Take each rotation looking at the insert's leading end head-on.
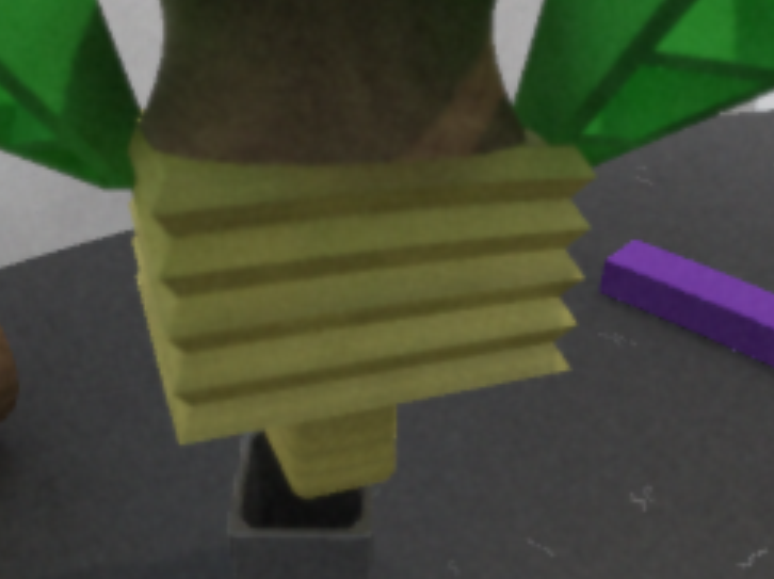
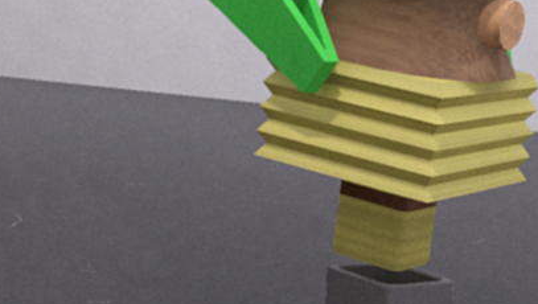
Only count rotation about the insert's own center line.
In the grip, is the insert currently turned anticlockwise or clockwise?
clockwise
